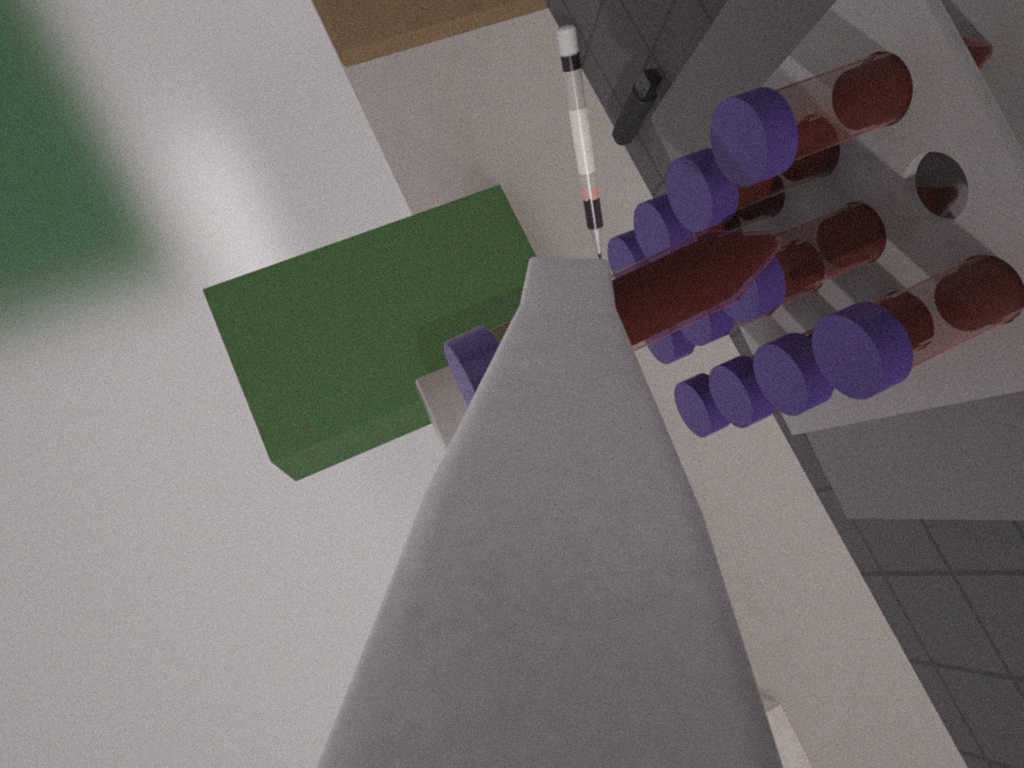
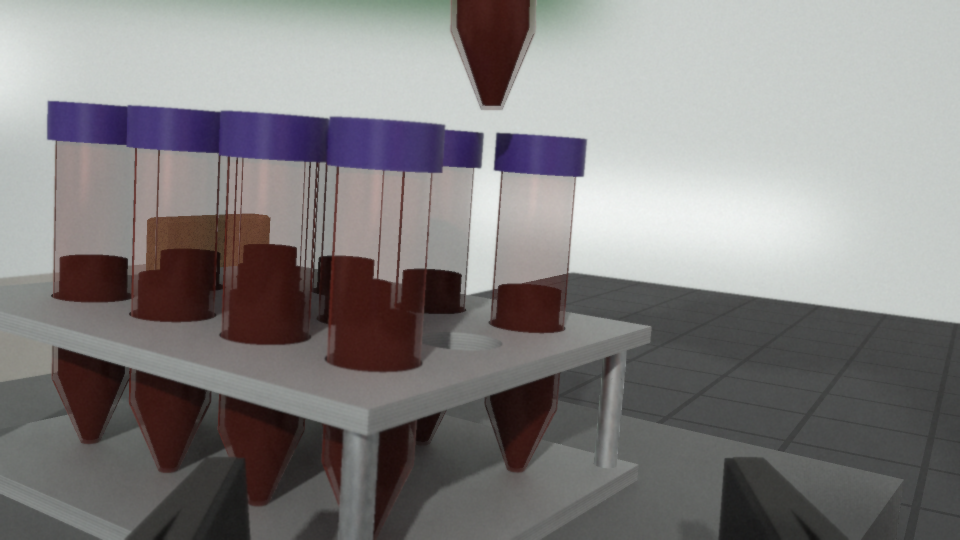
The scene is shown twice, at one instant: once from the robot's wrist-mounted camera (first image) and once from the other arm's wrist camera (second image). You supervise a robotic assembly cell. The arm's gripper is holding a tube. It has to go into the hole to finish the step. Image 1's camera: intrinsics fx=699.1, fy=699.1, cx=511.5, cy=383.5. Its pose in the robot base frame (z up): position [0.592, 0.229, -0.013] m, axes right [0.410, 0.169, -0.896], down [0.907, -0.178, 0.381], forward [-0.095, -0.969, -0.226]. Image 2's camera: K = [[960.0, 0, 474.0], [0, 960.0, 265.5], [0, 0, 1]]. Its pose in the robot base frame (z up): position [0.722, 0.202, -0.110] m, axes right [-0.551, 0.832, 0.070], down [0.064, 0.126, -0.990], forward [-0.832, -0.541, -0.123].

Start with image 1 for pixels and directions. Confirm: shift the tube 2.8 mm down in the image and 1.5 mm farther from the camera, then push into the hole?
No. Swing the tube's tail end 3 degrees up in the image, pivoting on its tip. Then make that move, and guide it straight in.
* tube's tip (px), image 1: (775, 240)
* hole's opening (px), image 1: (934, 188)
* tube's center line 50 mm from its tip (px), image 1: (559, 343)
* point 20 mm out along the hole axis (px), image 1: (862, 218)
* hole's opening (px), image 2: (459, 340)
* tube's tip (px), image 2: (491, 110)
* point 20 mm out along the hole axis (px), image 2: (466, 233)
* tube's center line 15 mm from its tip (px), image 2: (492, 25)
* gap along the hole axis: 42.6 mm
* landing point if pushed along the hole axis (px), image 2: (475, 340)
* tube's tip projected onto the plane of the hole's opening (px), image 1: (935, 174)

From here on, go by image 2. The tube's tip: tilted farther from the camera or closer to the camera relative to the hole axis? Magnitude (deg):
farther, 1 degree
